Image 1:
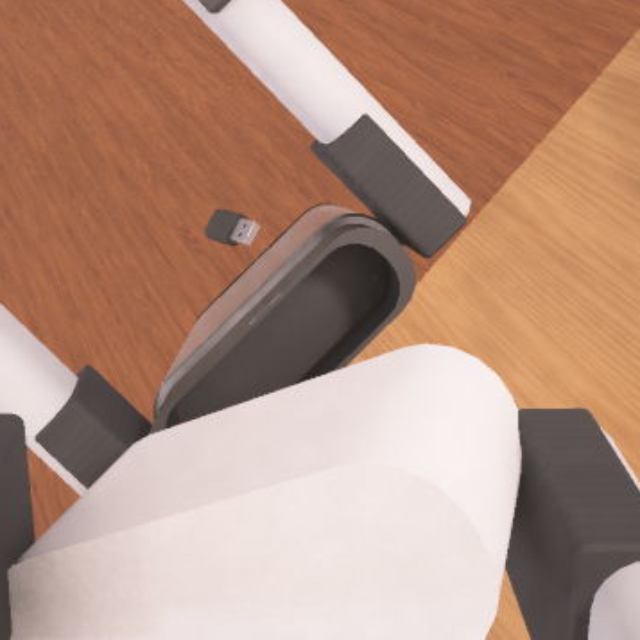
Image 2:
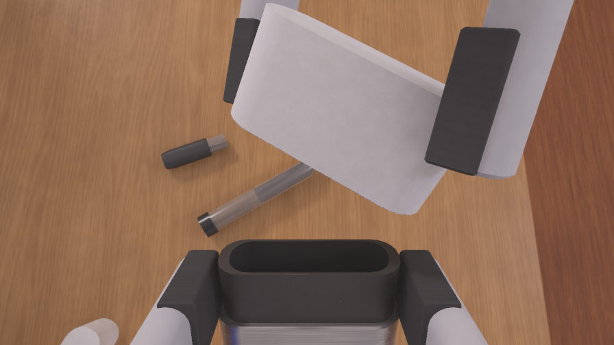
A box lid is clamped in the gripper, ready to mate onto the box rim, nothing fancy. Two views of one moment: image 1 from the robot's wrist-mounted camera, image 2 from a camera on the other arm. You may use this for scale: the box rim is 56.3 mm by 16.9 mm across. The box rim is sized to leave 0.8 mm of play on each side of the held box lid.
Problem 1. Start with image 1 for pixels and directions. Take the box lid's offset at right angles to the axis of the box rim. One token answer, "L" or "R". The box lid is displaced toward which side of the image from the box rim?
R

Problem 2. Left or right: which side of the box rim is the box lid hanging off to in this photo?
right

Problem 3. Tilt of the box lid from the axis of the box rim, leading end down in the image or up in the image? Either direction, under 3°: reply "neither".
Up

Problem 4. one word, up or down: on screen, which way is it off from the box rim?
down

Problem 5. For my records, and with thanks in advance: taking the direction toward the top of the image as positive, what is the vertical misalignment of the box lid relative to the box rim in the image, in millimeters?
-9 mm

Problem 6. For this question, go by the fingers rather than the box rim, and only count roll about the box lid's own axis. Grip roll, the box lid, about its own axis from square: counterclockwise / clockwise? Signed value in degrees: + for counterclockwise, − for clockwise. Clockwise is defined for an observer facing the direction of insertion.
27

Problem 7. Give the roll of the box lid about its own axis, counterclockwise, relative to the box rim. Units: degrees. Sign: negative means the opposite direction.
-20

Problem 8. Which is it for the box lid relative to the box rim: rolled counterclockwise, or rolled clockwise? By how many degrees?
20° clockwise

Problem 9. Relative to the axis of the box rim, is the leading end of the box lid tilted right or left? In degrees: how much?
19° right

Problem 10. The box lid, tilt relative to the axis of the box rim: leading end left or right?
Right
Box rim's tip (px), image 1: x=282, y=359
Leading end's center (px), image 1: x=304, y=466
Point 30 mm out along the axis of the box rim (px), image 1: x=285, y=399
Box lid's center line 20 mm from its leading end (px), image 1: x=253, y=549
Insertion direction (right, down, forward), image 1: [0.00, 0.02, 1.00]
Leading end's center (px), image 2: x=324, y=155
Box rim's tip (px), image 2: x=309, y=255
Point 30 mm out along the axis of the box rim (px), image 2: x=309, y=169
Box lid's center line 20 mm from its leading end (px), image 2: x=354, y=95
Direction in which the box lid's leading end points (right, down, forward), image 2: [-0.39, 0.80, 0.46]
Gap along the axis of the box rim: 31 mm
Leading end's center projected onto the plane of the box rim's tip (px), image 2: x=322, y=239
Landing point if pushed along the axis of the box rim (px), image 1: x=298, y=413
